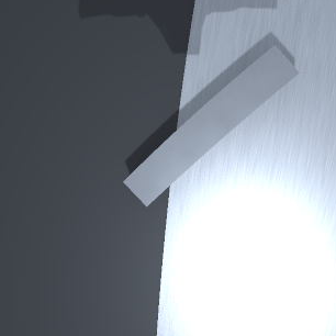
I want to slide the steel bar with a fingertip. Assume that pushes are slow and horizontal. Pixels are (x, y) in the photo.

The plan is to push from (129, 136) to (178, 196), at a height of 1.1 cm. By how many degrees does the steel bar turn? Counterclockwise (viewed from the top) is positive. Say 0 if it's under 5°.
29

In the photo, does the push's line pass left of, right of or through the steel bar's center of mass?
Left of it

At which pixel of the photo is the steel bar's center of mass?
(208, 125)

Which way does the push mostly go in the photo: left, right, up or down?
down
